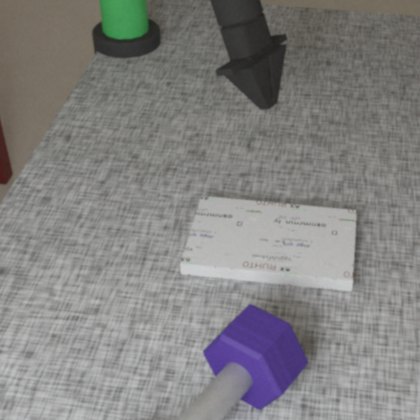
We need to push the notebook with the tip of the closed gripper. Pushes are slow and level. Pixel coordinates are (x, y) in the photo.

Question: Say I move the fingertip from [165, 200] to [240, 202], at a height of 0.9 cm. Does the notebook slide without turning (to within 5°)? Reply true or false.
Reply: false
